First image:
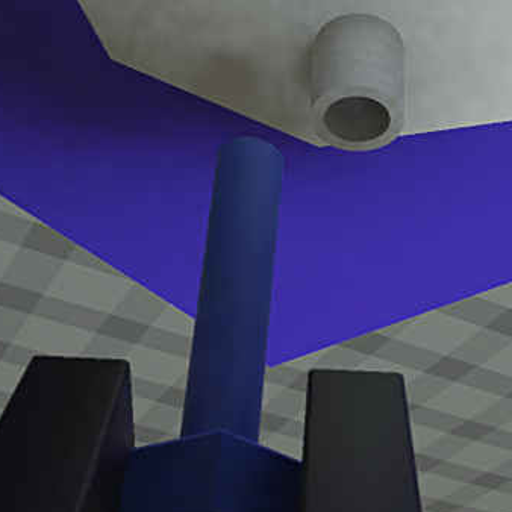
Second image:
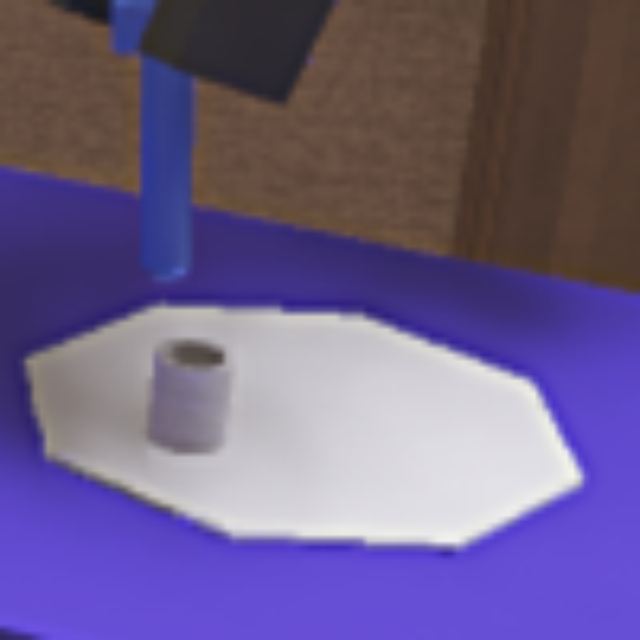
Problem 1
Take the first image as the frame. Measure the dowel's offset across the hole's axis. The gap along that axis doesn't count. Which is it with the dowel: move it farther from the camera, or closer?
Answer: Move it farther from the camera, 2 mm.
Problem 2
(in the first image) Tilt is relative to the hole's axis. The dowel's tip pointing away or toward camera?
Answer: toward
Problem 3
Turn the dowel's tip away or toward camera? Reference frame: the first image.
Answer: away
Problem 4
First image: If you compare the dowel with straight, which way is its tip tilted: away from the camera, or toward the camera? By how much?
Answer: Toward the camera, 7 degrees
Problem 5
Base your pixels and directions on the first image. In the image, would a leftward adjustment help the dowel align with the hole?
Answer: No
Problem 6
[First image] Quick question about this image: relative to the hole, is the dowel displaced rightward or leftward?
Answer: It's displaced leftward.
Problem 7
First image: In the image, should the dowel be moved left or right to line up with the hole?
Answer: Right
